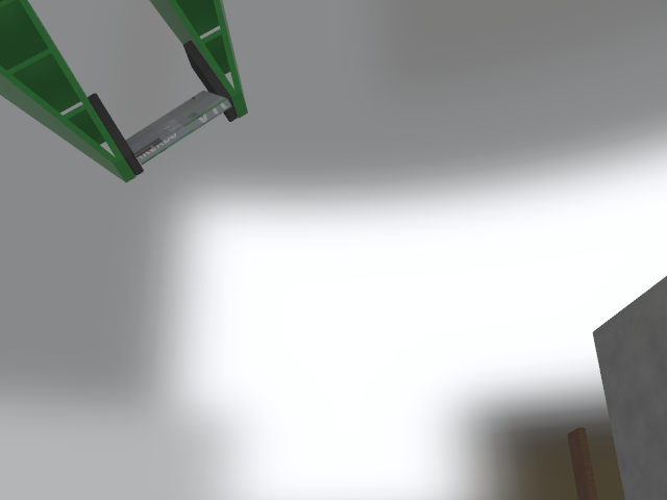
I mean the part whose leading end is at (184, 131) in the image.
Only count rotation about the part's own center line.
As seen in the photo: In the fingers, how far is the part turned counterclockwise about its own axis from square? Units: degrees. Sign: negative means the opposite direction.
+3

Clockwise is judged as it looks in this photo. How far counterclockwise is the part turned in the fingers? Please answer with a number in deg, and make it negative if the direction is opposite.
+3

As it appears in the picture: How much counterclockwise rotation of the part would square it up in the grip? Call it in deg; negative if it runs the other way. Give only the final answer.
-3

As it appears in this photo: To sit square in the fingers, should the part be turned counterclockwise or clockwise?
clockwise
